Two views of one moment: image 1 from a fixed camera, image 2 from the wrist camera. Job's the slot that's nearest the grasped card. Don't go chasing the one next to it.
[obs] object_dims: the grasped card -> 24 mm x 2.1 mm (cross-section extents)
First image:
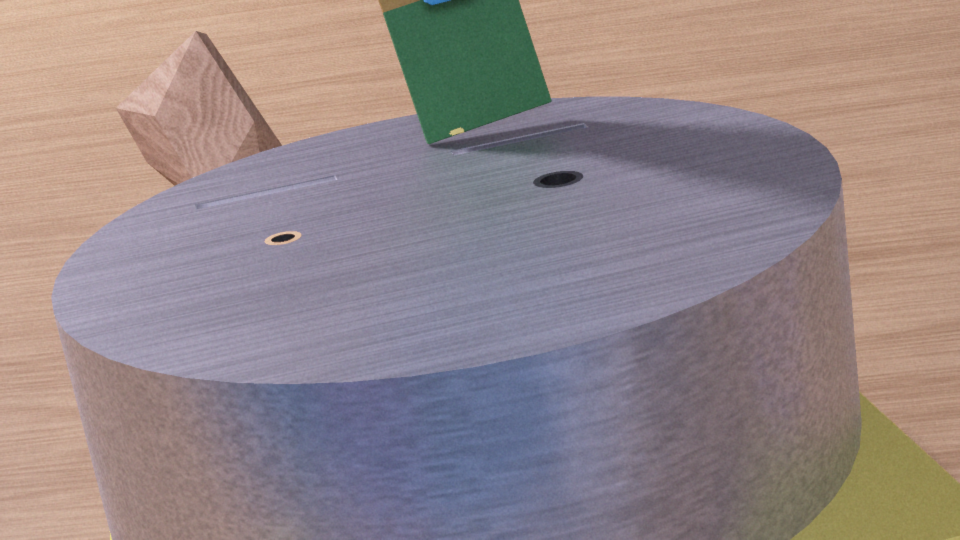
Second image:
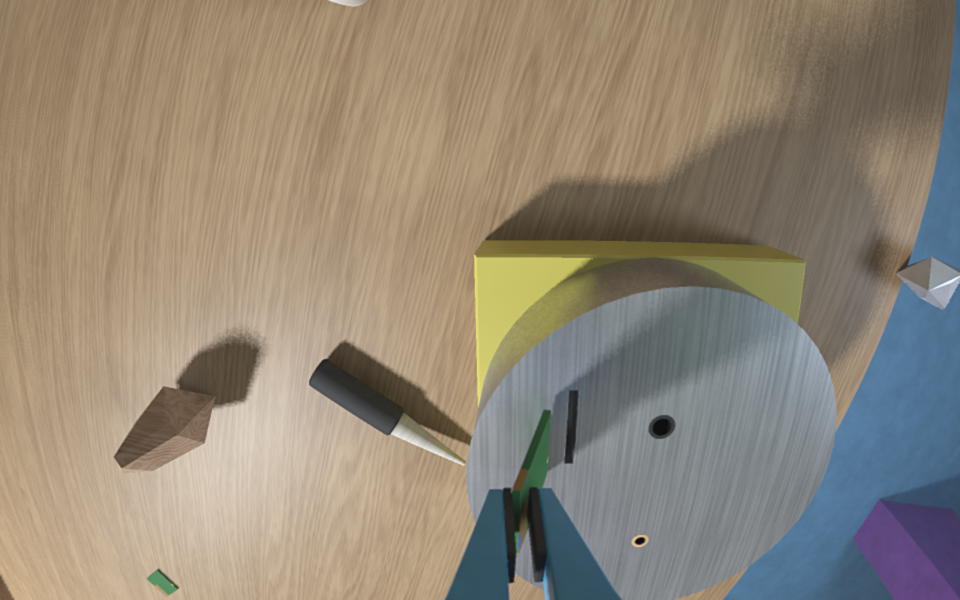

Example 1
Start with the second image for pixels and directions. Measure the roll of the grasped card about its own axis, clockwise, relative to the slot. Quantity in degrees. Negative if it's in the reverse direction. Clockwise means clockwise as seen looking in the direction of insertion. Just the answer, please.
+1

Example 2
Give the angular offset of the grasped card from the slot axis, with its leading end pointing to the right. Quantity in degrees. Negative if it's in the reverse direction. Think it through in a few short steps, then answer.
Leading end at (545, 442)
30 mm back along its center line: (518, 518)
If it were straight, that would be at (548, 509)
The difference has a component of 31.7 px to the left
At about 4.21 px/mm, that's 31.7 / 4.21 = 7.5 mm
Its back end leans asin(7.5 / 30) = 14° that way, so its leading end points to the right
Answer: +14

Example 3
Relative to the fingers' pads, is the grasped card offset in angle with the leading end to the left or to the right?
Right

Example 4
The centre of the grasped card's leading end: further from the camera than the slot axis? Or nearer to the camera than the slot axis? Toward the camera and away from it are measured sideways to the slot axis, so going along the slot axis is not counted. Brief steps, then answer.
The second image: leading end at (545, 442), slot at (571, 428)
The first image: leading end at (489, 123), slot at (519, 139)
Let g be the gap along the axis, d the offset away from the second image's camera, and s the offset to the right in the second image
s ≈ -7.7 mm
In the second image it looks 2.9 mm out along the axis: 0.52 g + 0.85 d + 0.05 s = 2.9
In the first image it looks 3.7 mm out along the axis: 0.96 g - 0.09 d - 0.27 s = 3.7
Solving: g = 1.9 mm, d = 2.7 mm
Answer: Further

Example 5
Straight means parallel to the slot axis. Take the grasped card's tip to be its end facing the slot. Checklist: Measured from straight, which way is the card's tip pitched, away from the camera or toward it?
The tip is pitched 6° toward the camera.

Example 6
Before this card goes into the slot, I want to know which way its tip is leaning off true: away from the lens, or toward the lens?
Toward the lens

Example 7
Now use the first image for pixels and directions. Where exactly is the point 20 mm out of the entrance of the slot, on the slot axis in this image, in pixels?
(503, 30)

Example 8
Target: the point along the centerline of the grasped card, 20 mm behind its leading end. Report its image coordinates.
(454, 17)

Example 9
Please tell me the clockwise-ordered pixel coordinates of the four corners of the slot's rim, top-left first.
(451, 151), (583, 123), (587, 127), (454, 154)

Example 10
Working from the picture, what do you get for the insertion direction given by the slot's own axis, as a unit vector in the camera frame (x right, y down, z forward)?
[0.15, 0.92, 0.35]

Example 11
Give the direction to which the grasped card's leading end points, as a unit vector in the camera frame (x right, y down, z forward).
[0.32, 0.94, 0.14]

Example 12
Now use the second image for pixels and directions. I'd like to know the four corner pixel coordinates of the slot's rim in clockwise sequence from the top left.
(569, 390), (578, 390), (573, 463), (564, 463)

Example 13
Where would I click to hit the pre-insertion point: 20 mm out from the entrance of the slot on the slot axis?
(577, 468)

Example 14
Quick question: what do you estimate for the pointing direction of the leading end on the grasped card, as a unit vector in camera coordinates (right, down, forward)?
[0.33, -0.38, 0.87]

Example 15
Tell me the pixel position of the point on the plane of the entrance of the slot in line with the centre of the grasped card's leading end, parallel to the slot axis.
(545, 439)

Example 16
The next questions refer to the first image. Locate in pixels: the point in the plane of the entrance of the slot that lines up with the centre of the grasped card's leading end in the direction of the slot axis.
(491, 133)
